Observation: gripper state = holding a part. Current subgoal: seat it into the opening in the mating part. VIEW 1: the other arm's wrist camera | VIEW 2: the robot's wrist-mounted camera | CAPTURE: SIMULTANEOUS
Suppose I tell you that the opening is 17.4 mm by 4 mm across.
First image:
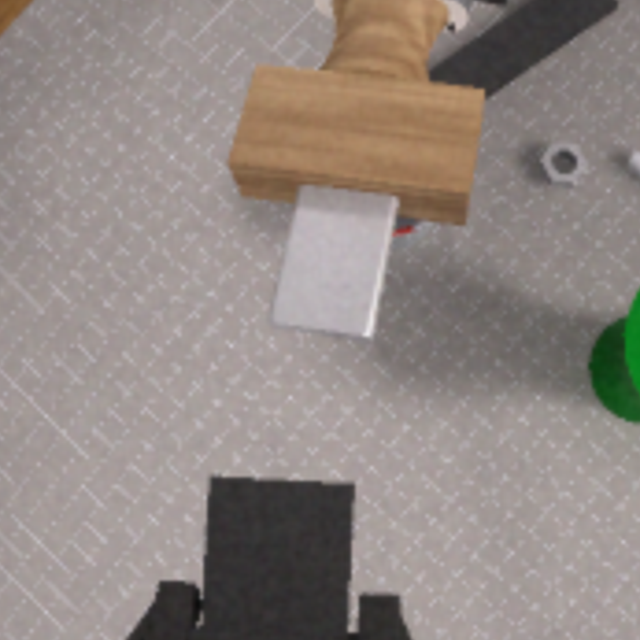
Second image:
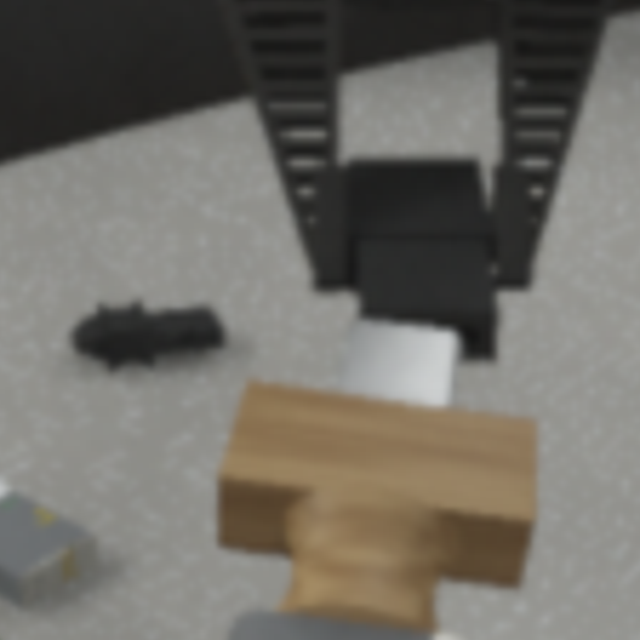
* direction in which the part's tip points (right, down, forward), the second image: [0.03, -0.61, 0.79]
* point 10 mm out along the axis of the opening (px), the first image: (287,422)
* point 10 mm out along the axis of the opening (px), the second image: (431,370)
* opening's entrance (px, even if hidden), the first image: (283,482)
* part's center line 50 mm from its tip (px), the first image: (377,63)
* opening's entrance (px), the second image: (428,337)
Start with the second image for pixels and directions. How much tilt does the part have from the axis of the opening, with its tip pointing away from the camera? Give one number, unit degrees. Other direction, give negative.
-1
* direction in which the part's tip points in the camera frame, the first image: [-0.17, 0.96, -0.23]
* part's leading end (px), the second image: (404,334)
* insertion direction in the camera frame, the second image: [-0.10, -0.58, 0.81]
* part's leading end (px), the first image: (319,332)
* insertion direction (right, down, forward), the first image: [-0.04, 0.98, -0.19]
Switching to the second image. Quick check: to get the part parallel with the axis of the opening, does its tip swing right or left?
left
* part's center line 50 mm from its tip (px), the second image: (365,574)
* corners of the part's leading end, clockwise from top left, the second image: (352,318), (458,333), (455,350), (350,336)
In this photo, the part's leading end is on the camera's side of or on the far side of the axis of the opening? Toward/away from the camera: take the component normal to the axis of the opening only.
camera's side
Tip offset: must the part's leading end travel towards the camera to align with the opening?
no
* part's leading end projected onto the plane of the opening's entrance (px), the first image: (310,475)
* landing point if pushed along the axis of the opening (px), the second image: (399,262)
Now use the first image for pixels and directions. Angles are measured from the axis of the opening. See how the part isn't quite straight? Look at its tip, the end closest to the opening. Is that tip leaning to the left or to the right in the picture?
Left
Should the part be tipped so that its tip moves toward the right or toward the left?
Its tip should move toward the right.
